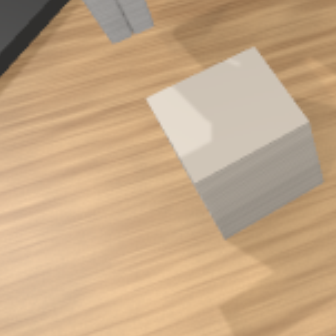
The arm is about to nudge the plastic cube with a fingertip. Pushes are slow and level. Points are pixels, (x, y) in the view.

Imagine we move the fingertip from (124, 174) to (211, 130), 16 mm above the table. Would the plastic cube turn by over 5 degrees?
Yes.
